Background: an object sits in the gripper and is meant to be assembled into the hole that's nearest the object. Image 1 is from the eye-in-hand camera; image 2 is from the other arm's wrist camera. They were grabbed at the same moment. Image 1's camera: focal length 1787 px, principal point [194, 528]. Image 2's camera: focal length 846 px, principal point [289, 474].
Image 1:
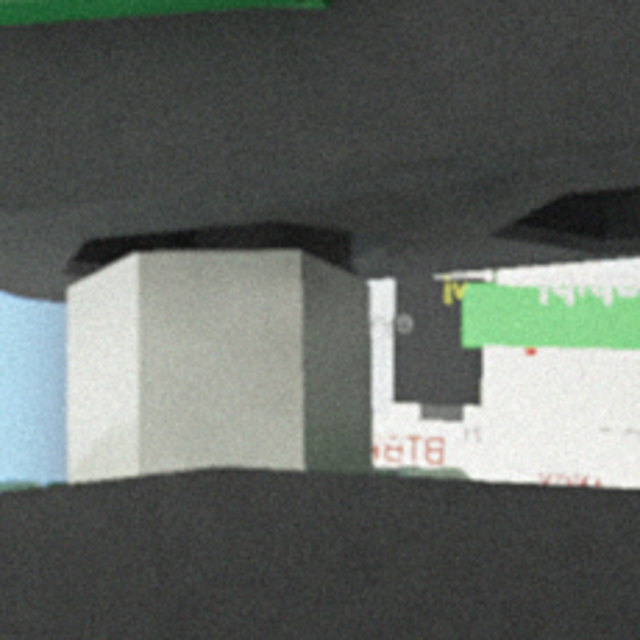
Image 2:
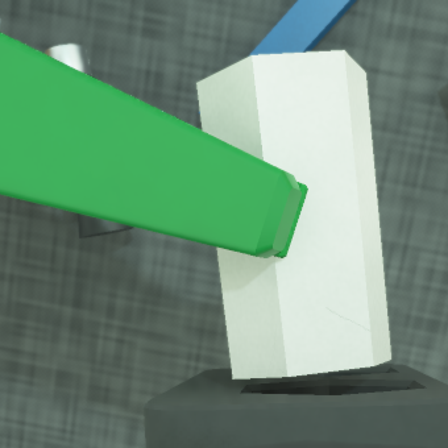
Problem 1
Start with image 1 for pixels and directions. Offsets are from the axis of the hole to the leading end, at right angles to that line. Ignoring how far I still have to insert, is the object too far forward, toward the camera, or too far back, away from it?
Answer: It's too far forward.

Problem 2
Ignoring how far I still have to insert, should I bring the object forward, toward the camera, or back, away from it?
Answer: I should bring it back.

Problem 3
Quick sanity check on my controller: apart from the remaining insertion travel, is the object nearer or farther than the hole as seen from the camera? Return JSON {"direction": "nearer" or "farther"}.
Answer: {"direction": "nearer"}

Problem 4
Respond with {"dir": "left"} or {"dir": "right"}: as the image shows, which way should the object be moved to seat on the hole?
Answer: {"dir": "right"}

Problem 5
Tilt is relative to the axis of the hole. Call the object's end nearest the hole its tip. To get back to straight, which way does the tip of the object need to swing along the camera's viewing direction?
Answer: Toward the camera

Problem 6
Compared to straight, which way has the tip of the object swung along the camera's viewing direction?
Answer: Away from the camera
